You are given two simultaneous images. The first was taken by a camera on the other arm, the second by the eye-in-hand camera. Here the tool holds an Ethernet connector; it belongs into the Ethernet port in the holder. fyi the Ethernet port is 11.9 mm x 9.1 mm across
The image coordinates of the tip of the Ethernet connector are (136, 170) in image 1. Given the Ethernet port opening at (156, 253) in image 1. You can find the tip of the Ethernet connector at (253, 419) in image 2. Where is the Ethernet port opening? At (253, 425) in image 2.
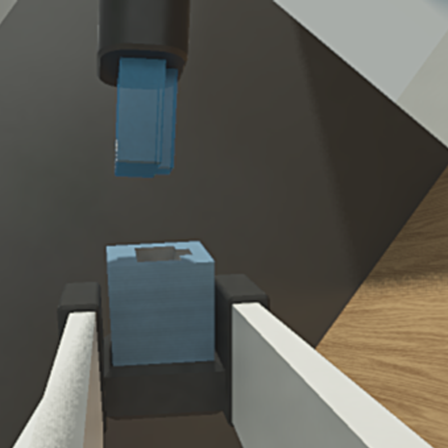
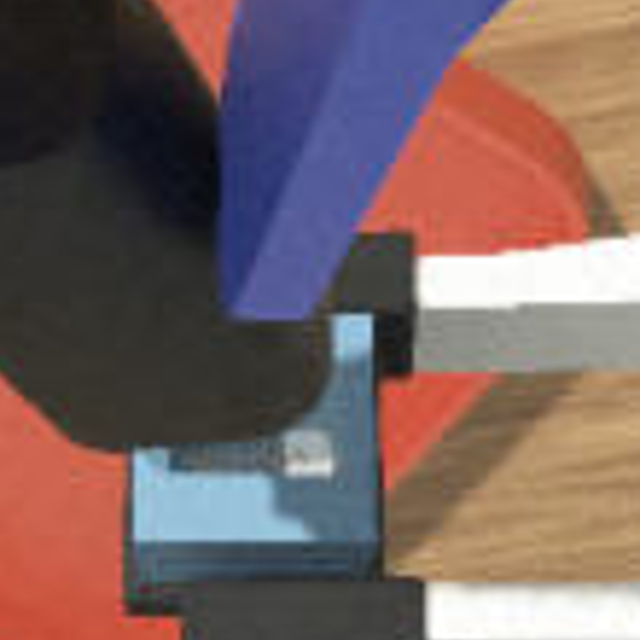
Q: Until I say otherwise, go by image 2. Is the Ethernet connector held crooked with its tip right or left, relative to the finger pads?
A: right
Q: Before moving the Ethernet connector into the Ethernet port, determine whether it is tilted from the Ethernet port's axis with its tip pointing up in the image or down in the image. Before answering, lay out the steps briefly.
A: Tip at (253, 419)
30 mm back along its center line: (108, 248)
If it were straight, that would be at (254, 289)
The difference has a component of 49.7 px up in the image
At about 17.8 px/mm, that's 49.7 / 17.8 = 2.8 mm
Its back end leans asin(2.8 / 30) = 5° that way, so its tip points down in the image
Answer: down
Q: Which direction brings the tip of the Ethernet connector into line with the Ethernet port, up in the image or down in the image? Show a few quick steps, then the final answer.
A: Tip at (253, 419), Ethernet port at (253, 425)
Gap along the axis ≈ 13.2 mm
Pushed straight in, it lands at (253, 463)
Its miss has a component of 38.0 px down in the image
Scale that way ≈ 14.02 px/mm
Offset = 38.0 / 14.02 = 2.7 mm
Answer: up
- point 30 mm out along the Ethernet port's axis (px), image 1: (150, 51)
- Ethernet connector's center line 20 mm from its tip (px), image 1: (141, 37)
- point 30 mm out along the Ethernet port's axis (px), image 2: (254, 308)
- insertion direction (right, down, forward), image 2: [0.05, 0.30, 0.95]
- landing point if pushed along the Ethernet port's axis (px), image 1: (140, 254)
